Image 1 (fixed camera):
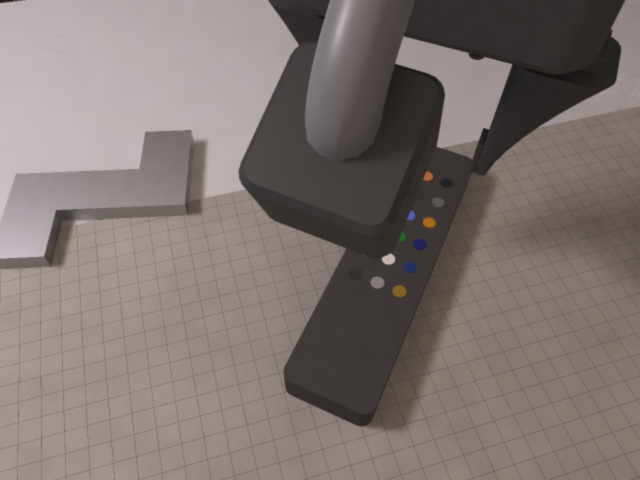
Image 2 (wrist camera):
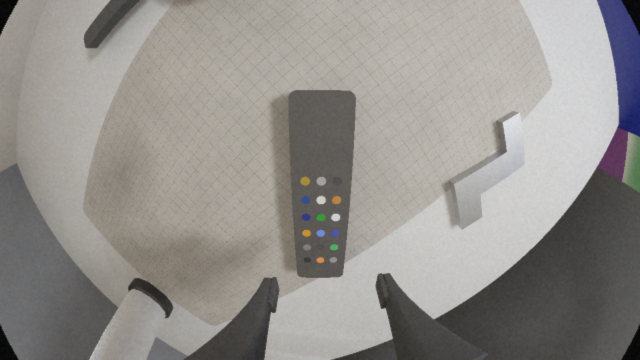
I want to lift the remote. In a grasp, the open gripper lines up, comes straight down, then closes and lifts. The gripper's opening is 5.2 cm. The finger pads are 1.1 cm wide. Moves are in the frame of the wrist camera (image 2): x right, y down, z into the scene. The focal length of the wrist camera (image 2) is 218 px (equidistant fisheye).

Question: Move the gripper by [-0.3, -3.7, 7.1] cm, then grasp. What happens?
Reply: It's held firmly, and lifts cleanly.

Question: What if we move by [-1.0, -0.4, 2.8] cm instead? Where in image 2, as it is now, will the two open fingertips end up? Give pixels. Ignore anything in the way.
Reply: [270, 257] and [350, 256]

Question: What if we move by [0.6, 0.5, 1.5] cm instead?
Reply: [293, 279] and [380, 275]

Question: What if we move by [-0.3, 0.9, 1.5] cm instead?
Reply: [278, 285] and [364, 282]

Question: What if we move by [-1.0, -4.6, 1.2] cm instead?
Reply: [261, 195] and [356, 192]
